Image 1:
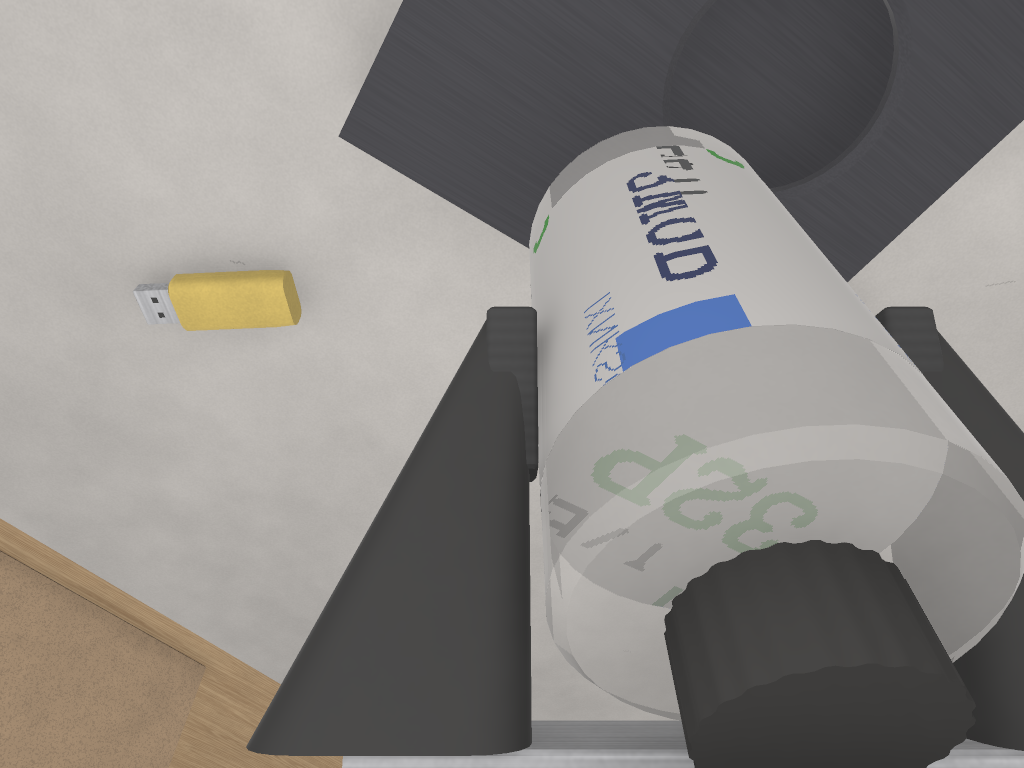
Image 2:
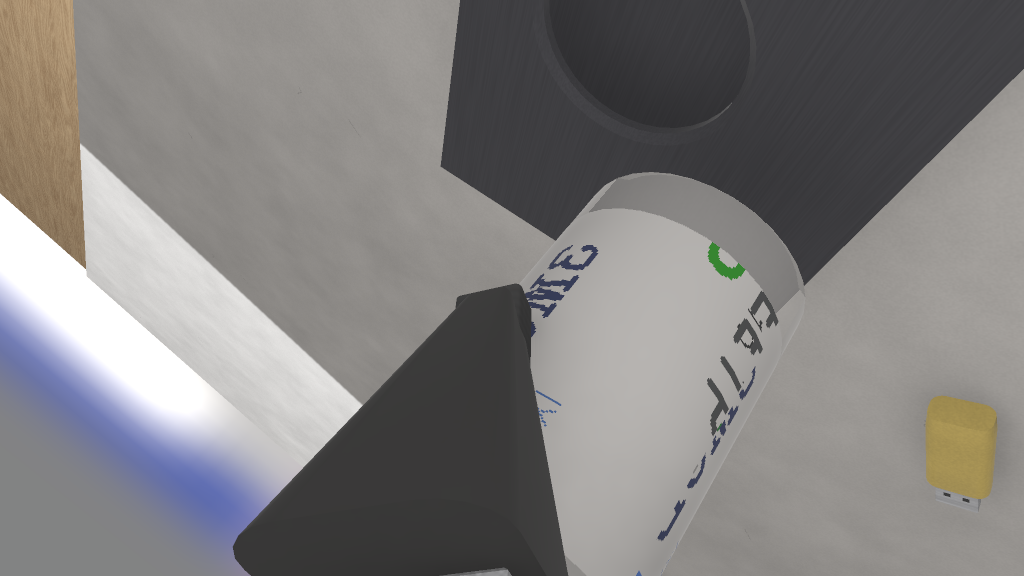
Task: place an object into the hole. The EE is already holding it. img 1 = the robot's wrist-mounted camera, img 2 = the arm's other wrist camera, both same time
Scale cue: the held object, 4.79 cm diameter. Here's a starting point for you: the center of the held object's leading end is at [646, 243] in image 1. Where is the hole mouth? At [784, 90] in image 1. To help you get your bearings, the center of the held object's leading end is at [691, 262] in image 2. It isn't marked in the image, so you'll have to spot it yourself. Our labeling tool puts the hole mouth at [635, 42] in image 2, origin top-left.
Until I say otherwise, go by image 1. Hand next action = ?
Move the object 0.032 m right and 0.022 m up in the image. Then slide it straight in.
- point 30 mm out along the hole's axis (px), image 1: [835, 136]
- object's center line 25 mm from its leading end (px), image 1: [668, 306]
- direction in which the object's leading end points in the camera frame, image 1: [0.00, -0.60, 0.80]
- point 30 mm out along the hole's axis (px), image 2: [564, 120]
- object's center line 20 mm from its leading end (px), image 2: [643, 330]
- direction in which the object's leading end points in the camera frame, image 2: [0.57, -0.67, 0.48]
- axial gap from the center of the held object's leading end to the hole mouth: 0.030 m
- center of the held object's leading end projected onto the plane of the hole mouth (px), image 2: [748, 173]
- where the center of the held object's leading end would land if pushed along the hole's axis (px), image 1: [626, 185]
